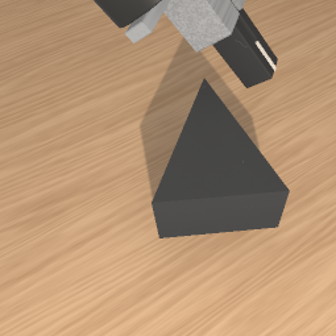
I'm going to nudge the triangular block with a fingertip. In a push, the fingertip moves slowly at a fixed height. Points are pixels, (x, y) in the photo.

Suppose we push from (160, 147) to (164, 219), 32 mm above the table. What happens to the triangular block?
It slides, and turns counterclockwise by about 15° (seen from above).
